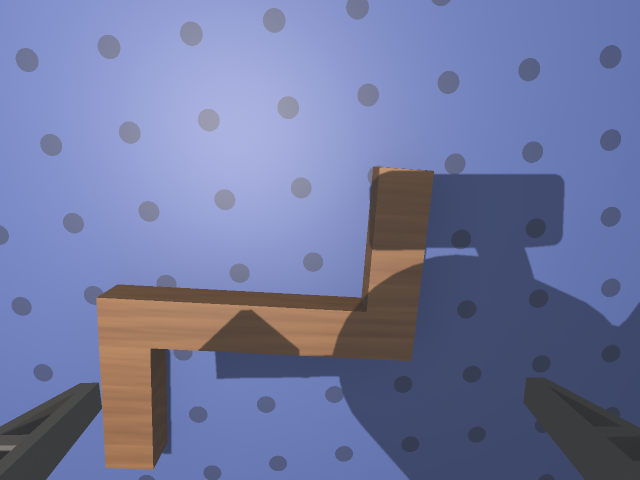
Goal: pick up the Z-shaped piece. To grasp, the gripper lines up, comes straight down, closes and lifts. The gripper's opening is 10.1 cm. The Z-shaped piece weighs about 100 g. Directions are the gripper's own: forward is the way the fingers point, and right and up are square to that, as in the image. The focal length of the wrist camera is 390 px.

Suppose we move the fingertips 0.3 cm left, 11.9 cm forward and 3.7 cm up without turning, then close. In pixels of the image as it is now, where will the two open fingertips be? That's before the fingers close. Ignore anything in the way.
(209, 195) and (403, 194)

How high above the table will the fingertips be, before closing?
0.4 cm

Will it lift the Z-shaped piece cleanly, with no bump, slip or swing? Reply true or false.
false

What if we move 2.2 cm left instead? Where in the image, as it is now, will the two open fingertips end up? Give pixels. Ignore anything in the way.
(8, 396) and (435, 391)

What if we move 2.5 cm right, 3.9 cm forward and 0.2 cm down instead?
(239, 330) and (536, 327)

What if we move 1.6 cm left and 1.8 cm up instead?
(21, 323) and (465, 319)

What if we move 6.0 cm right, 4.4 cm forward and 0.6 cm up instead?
(341, 302) and (630, 300)

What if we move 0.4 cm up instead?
(98, 380) and (526, 375)
